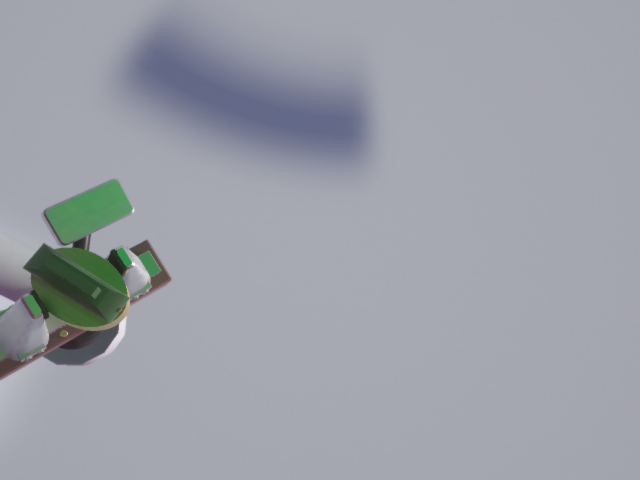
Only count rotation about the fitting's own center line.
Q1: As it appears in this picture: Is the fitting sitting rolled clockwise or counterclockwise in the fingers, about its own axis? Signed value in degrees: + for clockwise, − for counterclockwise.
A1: -23
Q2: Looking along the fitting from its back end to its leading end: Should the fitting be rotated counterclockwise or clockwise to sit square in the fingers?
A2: Counterclockwise
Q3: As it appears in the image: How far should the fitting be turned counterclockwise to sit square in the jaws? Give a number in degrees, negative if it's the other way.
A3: -23
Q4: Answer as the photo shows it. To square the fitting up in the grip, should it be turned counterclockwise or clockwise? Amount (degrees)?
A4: Clockwise, 23°
